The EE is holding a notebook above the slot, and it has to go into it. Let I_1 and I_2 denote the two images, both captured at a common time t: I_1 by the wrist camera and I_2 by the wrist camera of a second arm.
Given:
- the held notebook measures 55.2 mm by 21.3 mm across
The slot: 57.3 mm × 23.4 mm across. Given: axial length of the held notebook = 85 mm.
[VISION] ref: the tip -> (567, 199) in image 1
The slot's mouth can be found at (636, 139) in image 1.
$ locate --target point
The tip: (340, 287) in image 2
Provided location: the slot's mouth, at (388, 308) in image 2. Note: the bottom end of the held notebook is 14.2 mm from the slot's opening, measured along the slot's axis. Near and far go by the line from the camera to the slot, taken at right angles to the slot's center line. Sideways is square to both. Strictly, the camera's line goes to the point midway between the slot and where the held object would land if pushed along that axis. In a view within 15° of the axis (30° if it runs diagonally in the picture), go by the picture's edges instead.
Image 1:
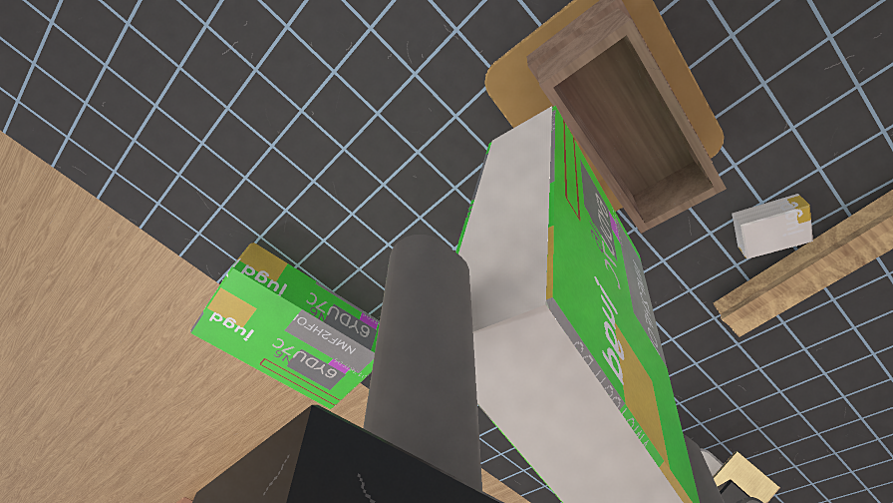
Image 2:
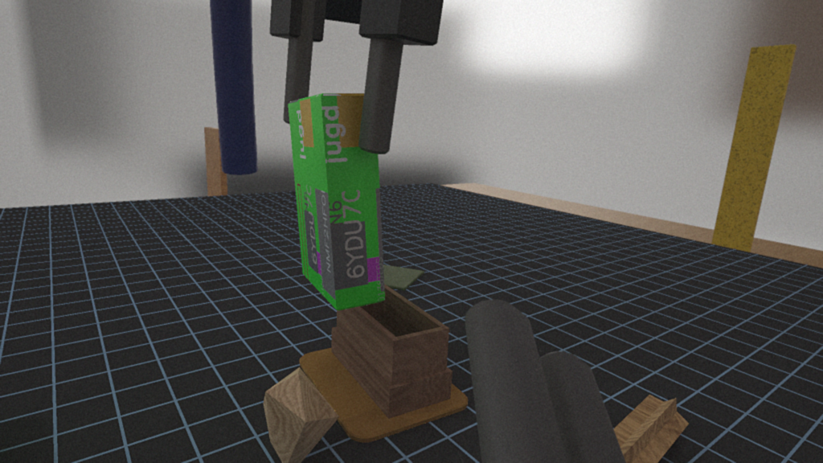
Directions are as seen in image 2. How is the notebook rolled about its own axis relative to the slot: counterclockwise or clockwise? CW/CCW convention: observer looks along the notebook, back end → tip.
clockwise
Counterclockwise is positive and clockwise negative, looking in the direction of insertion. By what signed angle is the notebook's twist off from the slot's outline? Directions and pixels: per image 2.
-4°
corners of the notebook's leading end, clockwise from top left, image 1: (493, 141), (553, 107), (635, 253), (578, 275)
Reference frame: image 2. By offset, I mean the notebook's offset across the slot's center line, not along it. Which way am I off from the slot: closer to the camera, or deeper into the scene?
Closer to the camera.
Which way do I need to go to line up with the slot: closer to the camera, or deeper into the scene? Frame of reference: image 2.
Deeper into the scene.
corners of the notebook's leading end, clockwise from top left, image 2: (305, 275), (341, 269), (382, 302), (338, 311)
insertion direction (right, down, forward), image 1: [0.11, -0.56, 0.82]
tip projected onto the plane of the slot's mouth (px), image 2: (340, 316)
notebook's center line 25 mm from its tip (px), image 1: (568, 244)
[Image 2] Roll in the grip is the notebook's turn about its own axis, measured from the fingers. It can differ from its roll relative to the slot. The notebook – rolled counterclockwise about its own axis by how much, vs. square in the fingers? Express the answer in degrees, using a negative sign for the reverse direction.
-10
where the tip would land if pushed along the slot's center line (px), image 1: (562, 179)
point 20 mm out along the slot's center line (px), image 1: (652, 166)
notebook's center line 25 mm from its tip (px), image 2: (336, 235)
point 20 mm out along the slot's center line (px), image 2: (390, 270)
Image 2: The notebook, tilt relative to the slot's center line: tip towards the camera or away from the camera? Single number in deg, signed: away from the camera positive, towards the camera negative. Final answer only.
-1
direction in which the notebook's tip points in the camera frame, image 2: [0.03, 0.97, 0.22]
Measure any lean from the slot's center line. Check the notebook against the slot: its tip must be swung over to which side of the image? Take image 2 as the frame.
Left
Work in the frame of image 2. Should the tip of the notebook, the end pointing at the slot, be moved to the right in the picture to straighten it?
No
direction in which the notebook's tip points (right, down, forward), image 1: [0.19, -0.55, 0.81]
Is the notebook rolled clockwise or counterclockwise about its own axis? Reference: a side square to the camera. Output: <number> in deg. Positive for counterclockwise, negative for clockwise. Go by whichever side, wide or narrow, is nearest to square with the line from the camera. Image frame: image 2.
17
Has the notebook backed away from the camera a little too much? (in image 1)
Yes
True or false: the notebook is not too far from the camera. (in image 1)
False
